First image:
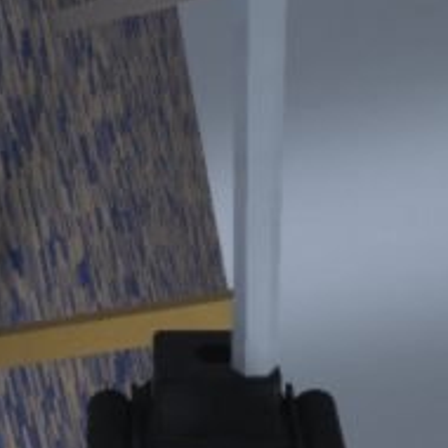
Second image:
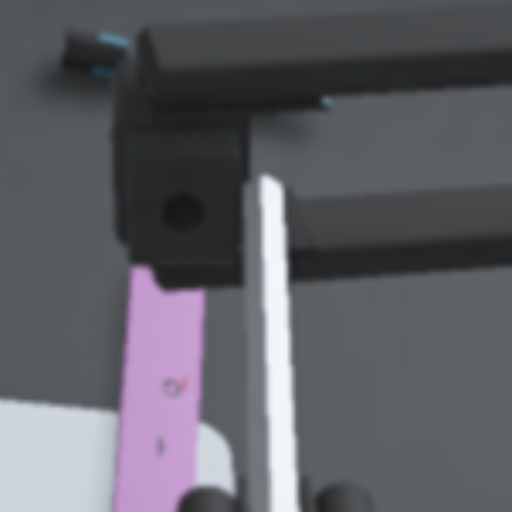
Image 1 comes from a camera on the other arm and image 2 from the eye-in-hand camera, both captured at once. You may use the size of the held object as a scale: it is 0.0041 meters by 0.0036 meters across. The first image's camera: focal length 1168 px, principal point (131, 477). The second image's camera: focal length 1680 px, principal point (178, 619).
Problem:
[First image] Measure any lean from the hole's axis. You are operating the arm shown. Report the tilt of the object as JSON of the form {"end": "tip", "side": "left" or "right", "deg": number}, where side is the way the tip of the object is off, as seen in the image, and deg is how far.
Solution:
{"end": "tip", "side": "right", "deg": 3}

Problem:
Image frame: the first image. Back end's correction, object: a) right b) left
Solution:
a

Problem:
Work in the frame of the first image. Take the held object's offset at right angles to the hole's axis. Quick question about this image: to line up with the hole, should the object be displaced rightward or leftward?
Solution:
It should be displaced leftward.

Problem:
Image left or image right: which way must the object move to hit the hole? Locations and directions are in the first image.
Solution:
Image left

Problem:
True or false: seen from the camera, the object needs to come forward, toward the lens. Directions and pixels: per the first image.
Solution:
False

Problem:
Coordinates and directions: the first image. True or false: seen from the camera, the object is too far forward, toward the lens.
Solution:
True
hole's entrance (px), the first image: (215, 353)
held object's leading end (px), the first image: (255, 369)
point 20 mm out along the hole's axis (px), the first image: (223, 153)
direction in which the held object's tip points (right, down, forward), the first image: [0.04, 0.87, 0.50]
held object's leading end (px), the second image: (262, 193)
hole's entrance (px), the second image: (182, 212)
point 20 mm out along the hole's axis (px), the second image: (187, 308)
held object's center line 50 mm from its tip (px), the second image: (271, 497)
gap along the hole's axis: 2.3 mm
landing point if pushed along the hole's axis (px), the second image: (260, 183)
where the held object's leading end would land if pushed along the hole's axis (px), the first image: (253, 391)
